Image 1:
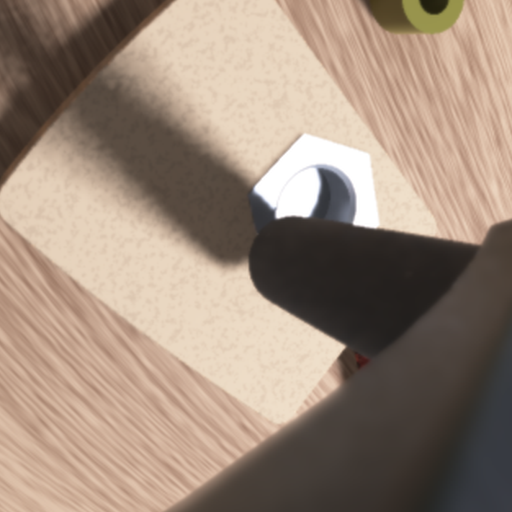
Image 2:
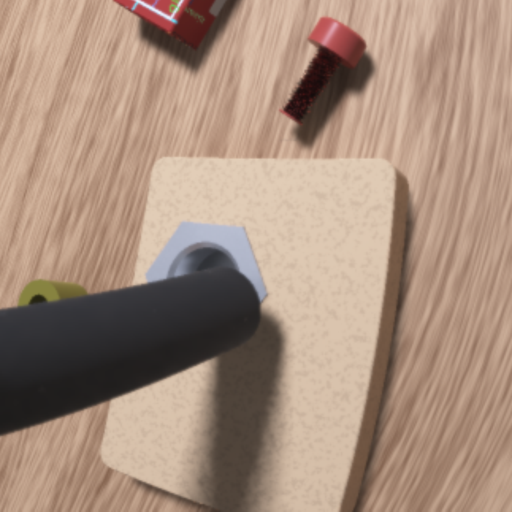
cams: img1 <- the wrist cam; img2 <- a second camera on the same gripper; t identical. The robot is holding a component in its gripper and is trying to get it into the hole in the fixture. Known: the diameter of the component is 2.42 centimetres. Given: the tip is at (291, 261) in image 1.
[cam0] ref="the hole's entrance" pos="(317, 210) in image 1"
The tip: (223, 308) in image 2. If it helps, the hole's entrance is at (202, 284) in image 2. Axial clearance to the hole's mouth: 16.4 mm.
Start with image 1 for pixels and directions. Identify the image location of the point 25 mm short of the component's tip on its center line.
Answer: (327, 273)
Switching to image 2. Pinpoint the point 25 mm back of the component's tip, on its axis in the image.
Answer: (169, 326)
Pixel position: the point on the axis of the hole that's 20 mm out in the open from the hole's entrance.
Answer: (167, 282)
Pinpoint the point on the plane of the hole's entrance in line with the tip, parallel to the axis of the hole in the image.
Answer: (248, 307)
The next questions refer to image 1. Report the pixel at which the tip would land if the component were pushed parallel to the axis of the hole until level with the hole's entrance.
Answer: (267, 245)
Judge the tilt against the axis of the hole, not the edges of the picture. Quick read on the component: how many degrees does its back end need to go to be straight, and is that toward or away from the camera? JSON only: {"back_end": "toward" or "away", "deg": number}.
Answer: {"back_end": "away", "deg": 10}
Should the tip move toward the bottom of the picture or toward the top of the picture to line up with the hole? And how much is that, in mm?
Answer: 16 mm up
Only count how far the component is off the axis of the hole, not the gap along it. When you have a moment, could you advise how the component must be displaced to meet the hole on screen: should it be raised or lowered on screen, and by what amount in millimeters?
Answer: Raised, 16 mm
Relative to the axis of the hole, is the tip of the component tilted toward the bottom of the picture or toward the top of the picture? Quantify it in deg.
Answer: 5 degrees down
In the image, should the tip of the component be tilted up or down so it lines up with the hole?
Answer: up
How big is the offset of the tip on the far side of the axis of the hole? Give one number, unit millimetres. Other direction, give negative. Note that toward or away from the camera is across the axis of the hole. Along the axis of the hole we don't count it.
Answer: -10
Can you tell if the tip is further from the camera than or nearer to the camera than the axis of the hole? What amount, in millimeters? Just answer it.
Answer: 10 mm nearer
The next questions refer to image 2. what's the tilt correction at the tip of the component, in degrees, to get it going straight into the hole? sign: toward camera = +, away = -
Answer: -4°
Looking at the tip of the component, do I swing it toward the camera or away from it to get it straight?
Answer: Away
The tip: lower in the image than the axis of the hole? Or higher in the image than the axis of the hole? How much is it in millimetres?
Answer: 7 mm lower
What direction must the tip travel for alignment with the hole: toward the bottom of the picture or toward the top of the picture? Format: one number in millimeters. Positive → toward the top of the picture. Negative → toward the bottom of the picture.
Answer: 7
